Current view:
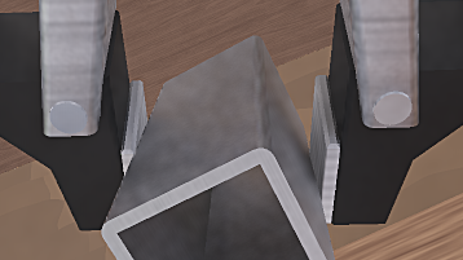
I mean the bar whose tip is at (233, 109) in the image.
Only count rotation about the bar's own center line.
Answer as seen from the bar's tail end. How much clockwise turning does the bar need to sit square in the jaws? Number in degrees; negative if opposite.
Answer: +26
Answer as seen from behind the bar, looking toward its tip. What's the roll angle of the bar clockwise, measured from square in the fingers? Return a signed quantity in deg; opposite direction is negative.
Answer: -26
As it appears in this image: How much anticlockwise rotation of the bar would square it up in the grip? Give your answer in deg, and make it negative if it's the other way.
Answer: -26
